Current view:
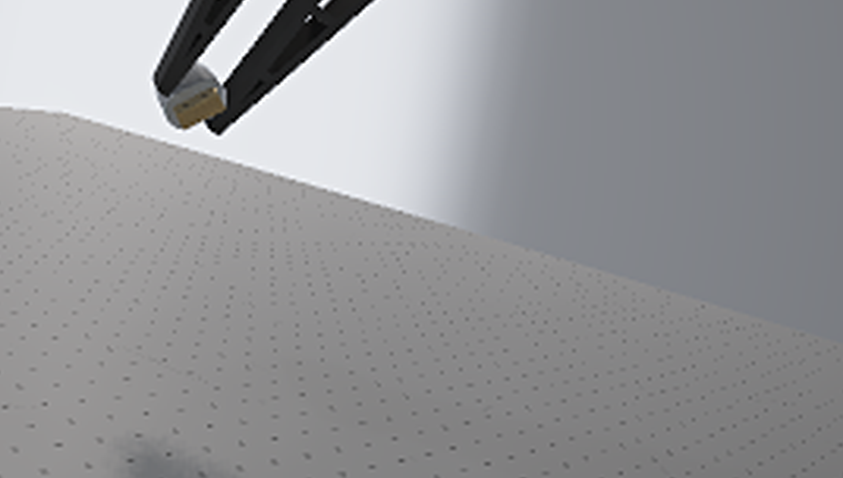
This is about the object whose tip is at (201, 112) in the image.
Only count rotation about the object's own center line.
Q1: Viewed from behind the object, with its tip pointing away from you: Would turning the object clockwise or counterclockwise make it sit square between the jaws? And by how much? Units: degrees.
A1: 26.0° clockwise
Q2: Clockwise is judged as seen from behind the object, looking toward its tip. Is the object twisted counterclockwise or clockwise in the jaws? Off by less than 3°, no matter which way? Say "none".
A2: Counterclockwise
